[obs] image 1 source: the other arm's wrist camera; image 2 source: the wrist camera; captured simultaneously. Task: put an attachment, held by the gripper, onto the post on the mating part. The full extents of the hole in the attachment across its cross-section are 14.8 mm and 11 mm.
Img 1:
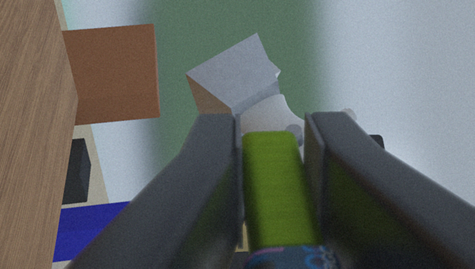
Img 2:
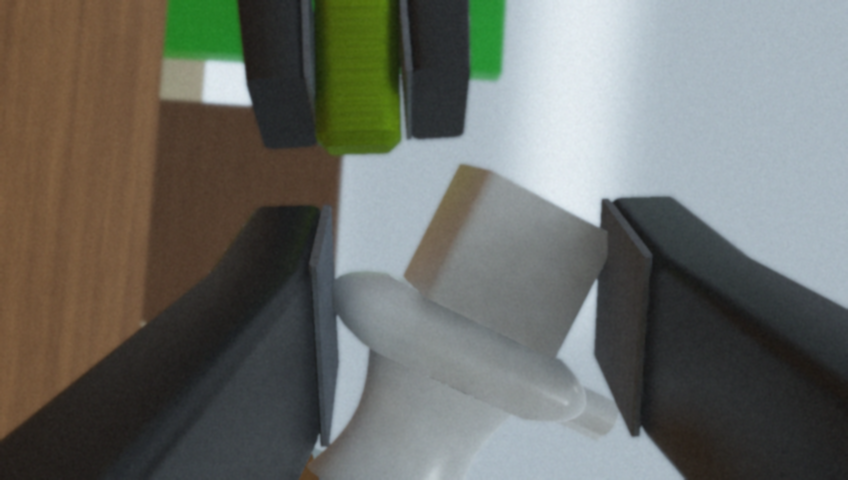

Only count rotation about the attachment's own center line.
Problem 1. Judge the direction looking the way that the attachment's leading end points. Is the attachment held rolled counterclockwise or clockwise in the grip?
Clockwise
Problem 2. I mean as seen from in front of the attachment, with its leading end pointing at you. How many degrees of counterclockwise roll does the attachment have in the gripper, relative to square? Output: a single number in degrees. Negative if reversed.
12.3
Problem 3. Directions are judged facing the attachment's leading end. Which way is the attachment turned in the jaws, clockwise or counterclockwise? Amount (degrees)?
12.3° counterclockwise
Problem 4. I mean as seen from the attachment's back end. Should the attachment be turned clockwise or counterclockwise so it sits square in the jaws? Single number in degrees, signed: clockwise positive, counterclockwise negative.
-12.3
